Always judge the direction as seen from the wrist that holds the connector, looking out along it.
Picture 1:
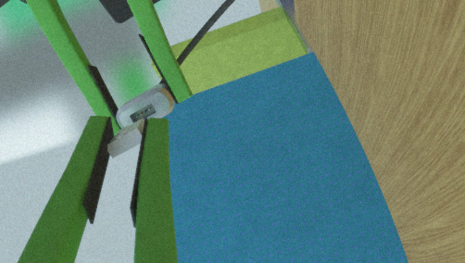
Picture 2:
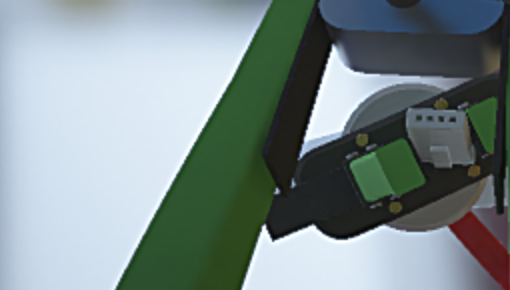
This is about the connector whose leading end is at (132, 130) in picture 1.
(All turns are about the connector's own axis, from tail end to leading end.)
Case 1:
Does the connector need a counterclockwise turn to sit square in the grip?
No
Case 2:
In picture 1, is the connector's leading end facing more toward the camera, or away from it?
Away
